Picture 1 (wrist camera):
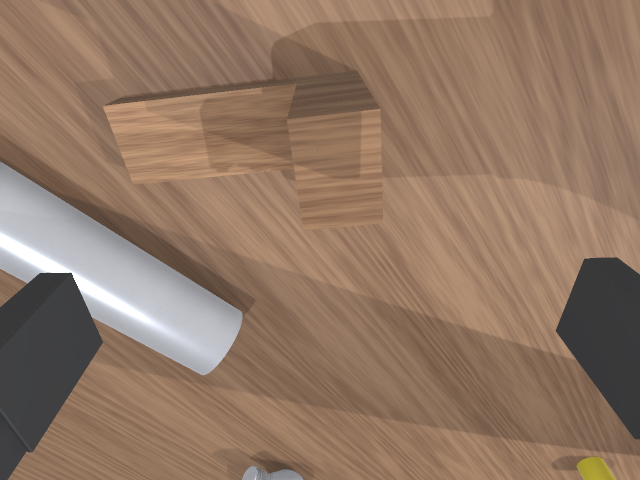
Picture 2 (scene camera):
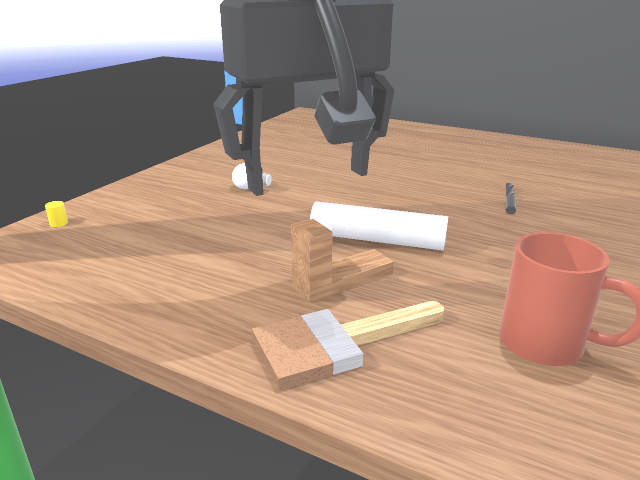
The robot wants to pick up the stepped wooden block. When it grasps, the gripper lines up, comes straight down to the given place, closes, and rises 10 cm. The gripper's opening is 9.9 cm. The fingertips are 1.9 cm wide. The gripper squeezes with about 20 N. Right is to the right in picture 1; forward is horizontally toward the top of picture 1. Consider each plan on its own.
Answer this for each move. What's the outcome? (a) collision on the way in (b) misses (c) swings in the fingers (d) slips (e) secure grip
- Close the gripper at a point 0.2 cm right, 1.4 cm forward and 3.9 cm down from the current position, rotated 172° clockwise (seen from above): b
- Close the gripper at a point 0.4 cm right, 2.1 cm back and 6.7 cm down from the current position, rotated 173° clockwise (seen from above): b
